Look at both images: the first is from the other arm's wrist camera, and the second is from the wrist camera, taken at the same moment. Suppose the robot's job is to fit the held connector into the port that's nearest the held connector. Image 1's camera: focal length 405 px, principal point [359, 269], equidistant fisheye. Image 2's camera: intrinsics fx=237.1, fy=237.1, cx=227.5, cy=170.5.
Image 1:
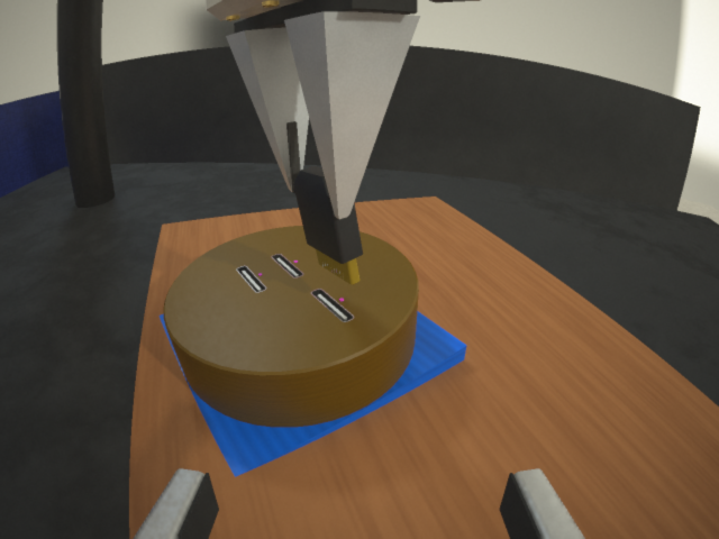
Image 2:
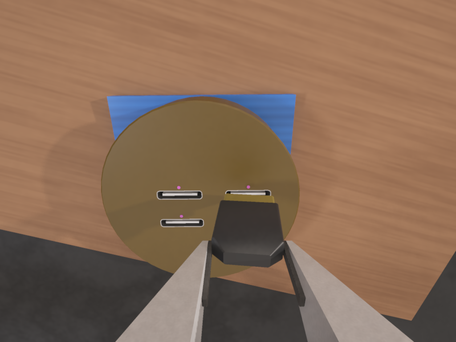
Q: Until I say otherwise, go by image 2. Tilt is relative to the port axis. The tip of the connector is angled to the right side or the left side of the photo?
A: It is angled to the right side.
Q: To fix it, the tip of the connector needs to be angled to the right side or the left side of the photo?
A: It needs to be angled to the left side.
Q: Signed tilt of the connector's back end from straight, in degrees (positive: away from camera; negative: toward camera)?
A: +4°
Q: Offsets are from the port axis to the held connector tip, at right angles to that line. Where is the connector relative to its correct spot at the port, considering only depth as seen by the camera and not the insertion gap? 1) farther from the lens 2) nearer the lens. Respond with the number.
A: 2
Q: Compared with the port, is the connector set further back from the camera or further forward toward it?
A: Further forward
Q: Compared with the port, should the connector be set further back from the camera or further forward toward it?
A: Further back
